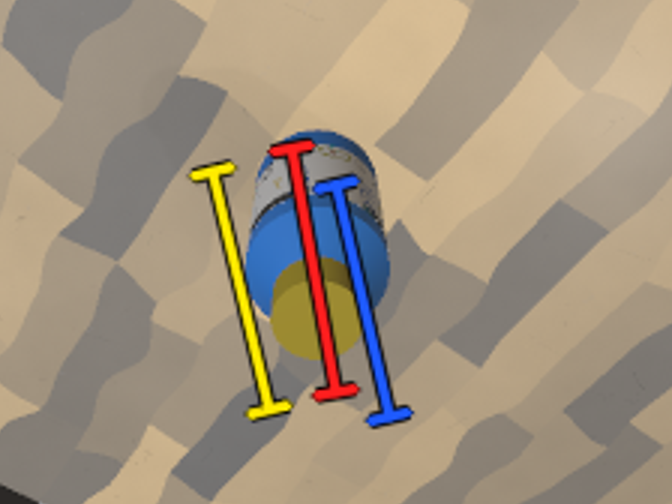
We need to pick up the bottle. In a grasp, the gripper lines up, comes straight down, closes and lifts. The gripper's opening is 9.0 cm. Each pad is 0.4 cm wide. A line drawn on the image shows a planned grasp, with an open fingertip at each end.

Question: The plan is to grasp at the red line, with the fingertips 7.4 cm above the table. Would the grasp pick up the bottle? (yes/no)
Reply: yes
